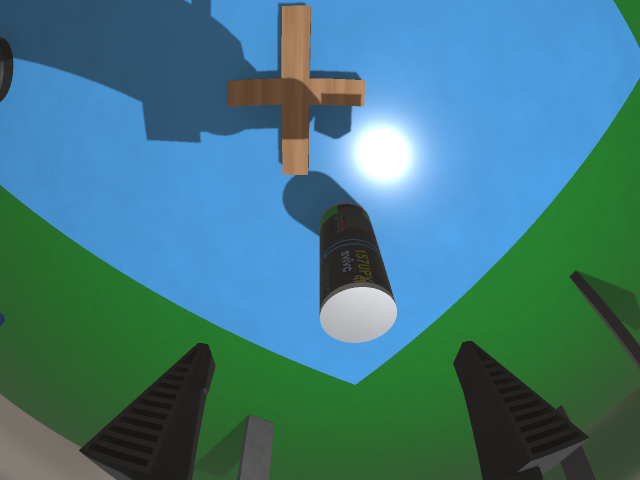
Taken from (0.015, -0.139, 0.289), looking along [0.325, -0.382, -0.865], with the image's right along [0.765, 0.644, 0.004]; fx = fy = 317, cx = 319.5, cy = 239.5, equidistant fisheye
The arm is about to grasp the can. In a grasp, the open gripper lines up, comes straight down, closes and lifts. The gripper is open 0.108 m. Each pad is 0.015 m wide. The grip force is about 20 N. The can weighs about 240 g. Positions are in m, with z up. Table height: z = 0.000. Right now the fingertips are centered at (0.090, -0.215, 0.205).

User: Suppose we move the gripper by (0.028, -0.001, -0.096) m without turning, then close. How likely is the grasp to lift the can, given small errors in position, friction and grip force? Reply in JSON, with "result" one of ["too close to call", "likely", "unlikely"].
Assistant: {"result": "too close to call"}

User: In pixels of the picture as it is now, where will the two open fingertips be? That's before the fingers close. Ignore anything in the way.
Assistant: (282, 265) and (433, 265)
